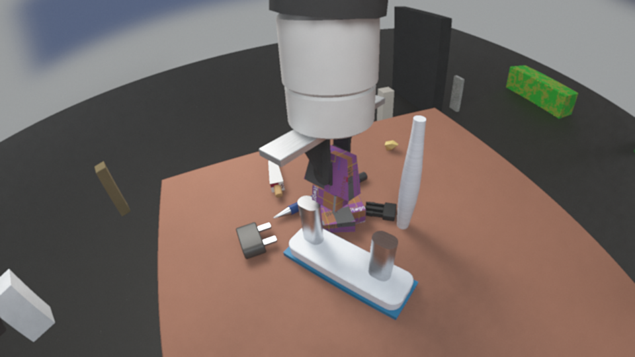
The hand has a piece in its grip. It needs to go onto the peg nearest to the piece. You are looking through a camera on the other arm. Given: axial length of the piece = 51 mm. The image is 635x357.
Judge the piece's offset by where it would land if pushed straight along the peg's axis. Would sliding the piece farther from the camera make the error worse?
No
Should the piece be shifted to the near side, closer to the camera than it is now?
No
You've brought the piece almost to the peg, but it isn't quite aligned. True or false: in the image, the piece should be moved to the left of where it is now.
True
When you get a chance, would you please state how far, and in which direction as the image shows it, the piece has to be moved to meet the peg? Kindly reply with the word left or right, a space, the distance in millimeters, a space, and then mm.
left 20 mm
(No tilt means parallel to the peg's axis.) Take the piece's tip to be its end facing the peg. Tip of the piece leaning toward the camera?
Yes
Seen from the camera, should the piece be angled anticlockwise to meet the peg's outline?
Yes
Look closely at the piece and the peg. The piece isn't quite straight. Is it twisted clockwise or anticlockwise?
clockwise
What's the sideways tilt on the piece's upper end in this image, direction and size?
Right, 7°
